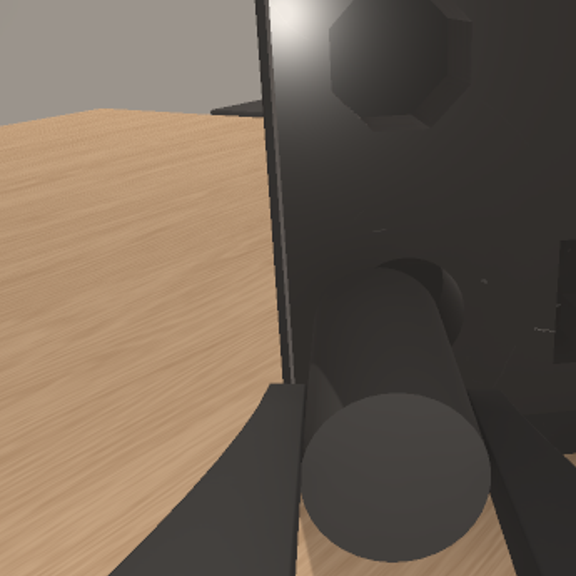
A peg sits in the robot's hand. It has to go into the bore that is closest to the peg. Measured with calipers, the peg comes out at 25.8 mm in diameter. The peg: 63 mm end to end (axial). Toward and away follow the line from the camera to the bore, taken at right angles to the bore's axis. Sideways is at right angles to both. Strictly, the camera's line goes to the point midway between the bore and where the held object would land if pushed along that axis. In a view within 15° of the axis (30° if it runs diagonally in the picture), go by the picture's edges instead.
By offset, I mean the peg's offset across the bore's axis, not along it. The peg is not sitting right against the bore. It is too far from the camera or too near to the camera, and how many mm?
Too near to the camera, by 5 mm.
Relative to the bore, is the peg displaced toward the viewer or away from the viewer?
Toward the viewer
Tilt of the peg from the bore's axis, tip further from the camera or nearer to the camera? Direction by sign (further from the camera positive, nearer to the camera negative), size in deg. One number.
5
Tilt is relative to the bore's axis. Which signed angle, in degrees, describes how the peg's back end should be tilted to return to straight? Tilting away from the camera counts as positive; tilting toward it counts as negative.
+5°
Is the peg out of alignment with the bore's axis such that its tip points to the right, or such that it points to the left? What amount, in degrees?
5° right
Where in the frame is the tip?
(376, 329)
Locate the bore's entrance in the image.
(404, 316)
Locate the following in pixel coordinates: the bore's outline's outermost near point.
(380, 264)
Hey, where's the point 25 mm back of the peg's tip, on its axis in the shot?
(382, 375)
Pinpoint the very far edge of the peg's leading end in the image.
(402, 382)
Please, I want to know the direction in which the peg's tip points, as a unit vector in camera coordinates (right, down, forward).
[0.00, -0.35, 0.94]
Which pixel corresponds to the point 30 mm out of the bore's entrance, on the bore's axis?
(434, 372)
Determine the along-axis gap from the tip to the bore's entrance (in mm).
11
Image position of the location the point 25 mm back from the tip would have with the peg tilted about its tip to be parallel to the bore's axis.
(398, 380)
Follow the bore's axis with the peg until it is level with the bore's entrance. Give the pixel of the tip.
(368, 310)
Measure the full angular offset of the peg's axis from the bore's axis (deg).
7
